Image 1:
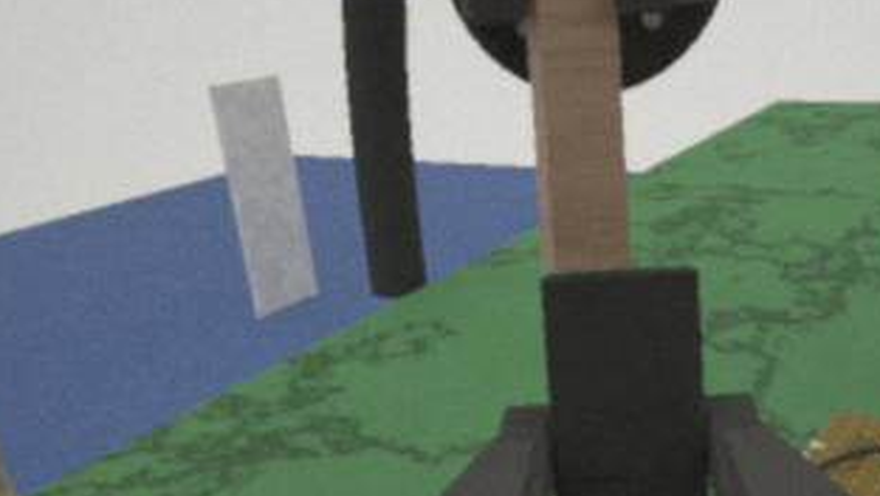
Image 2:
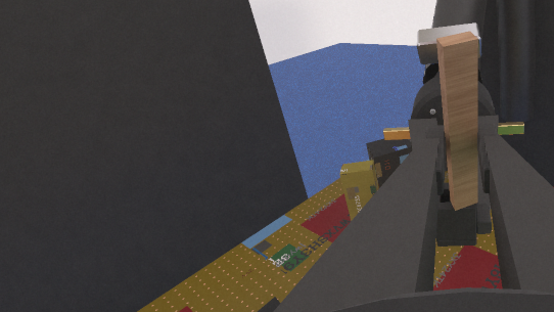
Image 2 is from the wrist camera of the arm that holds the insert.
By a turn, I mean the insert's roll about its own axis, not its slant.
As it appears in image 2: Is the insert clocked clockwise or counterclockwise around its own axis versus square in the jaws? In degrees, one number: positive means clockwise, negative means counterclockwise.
-21
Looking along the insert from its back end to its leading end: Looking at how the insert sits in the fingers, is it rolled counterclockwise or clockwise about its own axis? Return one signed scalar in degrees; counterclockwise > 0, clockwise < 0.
21
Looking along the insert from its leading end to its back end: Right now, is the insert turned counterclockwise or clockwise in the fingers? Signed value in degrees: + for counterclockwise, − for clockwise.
-21
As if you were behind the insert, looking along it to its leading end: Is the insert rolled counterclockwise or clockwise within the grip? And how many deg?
counterclockwise, 21°
